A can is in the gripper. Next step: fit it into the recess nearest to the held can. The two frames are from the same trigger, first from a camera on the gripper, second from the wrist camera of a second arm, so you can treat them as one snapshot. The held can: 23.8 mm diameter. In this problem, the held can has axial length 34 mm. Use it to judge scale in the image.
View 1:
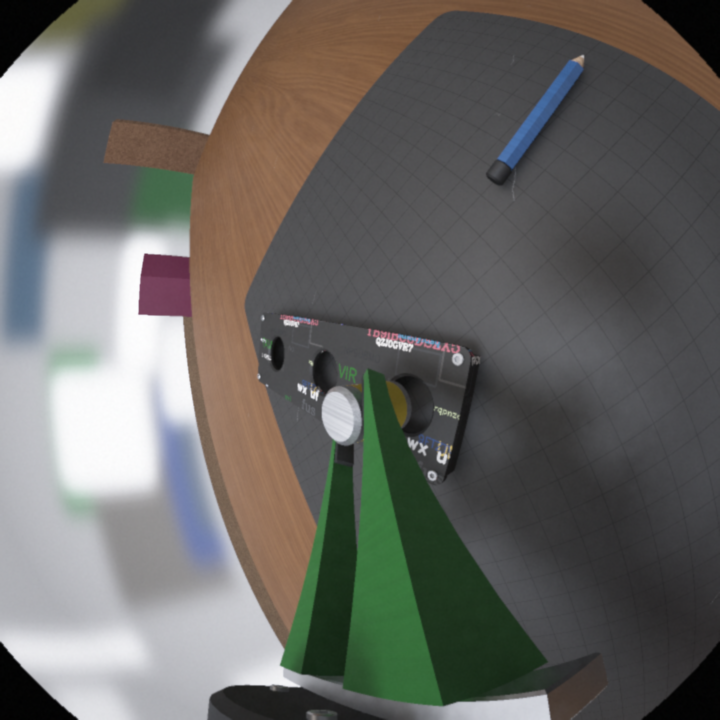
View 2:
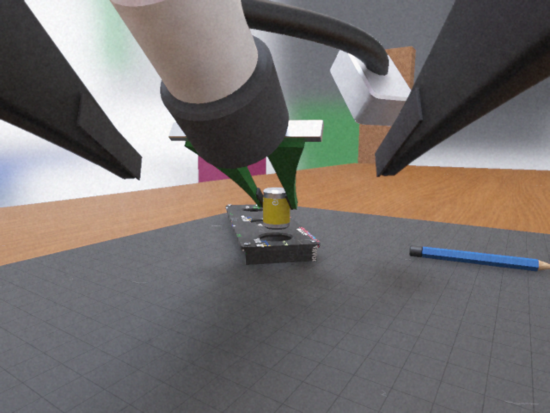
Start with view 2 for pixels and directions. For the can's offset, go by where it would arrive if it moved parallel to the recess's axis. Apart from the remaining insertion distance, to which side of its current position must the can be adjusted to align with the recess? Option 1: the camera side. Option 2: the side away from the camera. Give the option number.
1
